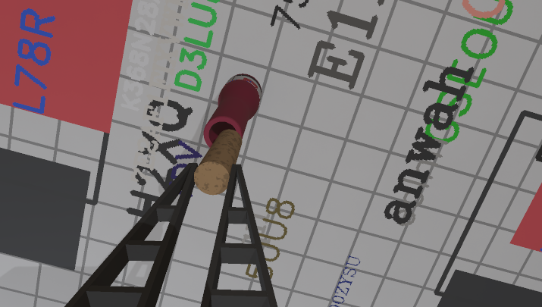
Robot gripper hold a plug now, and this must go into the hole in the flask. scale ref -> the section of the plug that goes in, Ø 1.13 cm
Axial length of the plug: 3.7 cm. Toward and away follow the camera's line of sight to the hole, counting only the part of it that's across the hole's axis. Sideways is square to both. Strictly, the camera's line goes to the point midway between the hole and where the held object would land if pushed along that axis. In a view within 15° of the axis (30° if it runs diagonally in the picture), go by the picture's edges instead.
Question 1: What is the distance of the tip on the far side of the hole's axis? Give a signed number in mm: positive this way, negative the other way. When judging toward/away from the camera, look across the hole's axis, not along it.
0.5
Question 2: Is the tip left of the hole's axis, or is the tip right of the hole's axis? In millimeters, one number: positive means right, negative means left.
3.6
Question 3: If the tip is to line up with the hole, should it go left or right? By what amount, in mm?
left, 3.6 mm
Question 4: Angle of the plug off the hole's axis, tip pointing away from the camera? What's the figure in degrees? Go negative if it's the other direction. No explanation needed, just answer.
-2.2
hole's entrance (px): x=222, y=135
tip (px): x=229, y=141
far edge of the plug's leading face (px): x=225, y=151
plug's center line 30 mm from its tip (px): x=216, y=169
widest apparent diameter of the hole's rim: 28 px
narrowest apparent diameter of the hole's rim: 26 px
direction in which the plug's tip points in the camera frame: [0.05, -0.33, 0.94]
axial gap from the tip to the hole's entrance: 1.9 mm
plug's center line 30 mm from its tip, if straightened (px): x=219, y=167
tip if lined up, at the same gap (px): x=222, y=136
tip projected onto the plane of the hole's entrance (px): x=230, y=139
